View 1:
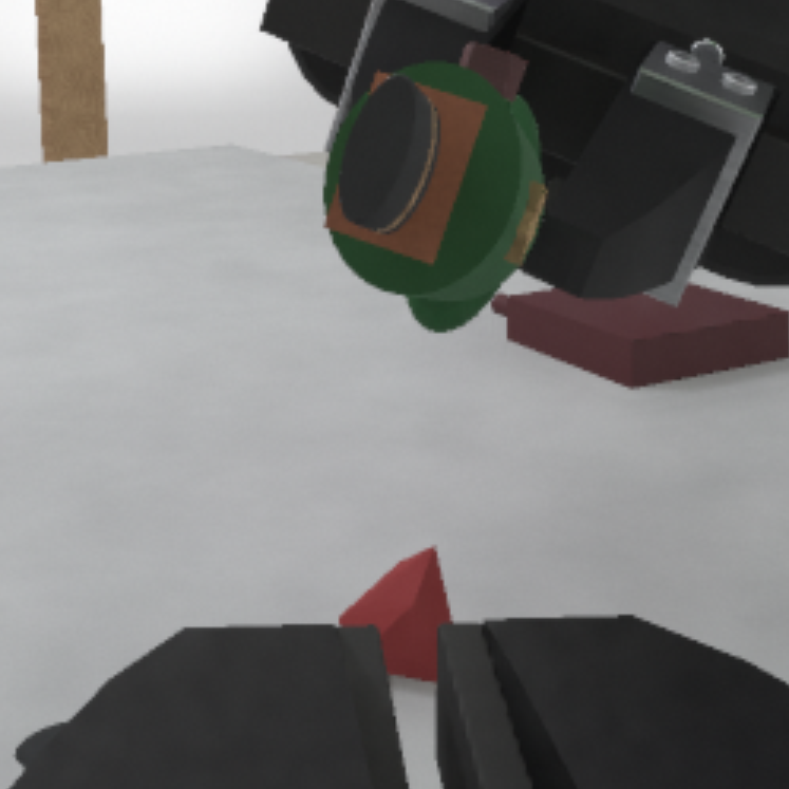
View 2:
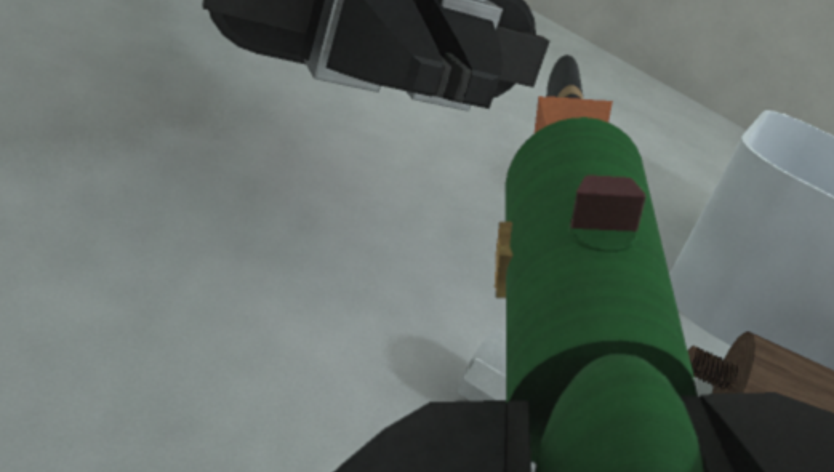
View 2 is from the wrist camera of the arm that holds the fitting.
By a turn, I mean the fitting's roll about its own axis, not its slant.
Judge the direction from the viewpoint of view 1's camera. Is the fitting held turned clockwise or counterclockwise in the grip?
counterclockwise
